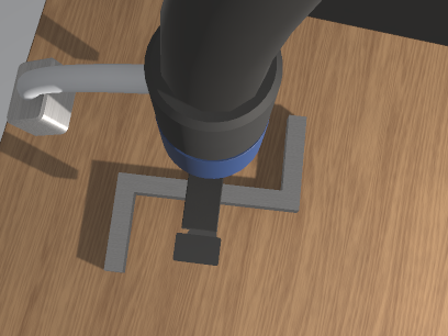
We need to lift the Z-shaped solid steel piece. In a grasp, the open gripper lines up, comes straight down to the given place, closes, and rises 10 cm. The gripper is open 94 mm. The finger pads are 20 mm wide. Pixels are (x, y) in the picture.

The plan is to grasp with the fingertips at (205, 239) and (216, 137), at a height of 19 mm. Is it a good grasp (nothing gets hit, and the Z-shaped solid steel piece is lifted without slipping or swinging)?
No.
